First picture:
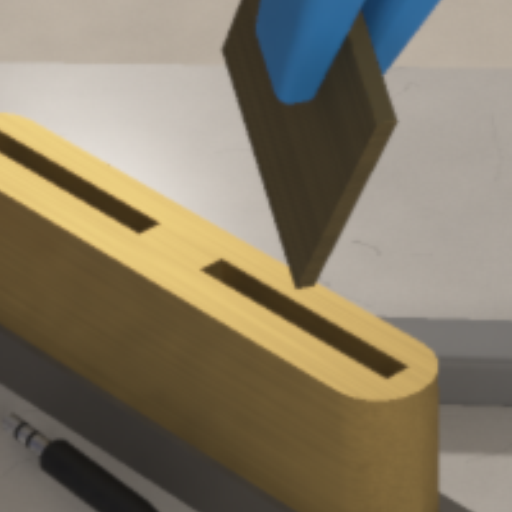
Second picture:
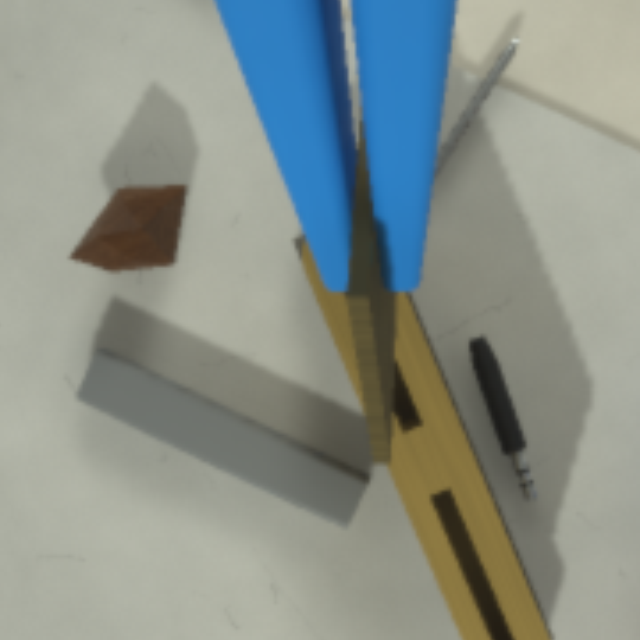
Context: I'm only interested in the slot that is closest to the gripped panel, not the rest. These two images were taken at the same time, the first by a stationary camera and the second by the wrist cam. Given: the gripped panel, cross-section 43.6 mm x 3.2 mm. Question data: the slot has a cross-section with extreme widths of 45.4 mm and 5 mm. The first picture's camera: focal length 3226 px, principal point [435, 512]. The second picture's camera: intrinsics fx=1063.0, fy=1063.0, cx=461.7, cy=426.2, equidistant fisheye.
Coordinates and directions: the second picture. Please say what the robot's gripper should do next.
Swing the gripped panel's back end 3° right and 33° down in the image, pivoting on its leading end. Turn it 24° counterclockwise, as seen from its back end. Shift the gripped panel 3.0 mm left and 5.6 mm up in the image. Then guide it straight in.
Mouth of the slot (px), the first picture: [302, 317]
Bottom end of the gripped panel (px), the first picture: [267, 167]
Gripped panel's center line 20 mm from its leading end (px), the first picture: [293, 107]
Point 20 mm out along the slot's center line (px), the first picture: [298, 213]
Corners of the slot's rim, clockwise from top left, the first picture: [199, 269], [221, 258], [409, 366], [387, 379]
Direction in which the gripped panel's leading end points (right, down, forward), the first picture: [-0.25, 0.37, 0.90]
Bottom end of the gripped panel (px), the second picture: [386, 365]
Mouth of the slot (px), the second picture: [373, 335]
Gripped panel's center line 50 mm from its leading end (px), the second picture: [367, 204]
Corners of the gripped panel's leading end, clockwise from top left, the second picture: [382, 276], [398, 276], [391, 464], [374, 464]
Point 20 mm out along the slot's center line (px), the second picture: [371, 337]
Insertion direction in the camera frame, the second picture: [-0.06, -0.10, 0.99]
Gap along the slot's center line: 26.3 mm
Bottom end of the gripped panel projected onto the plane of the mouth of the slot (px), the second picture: [387, 360]
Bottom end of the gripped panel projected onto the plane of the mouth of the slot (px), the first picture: [273, 303]
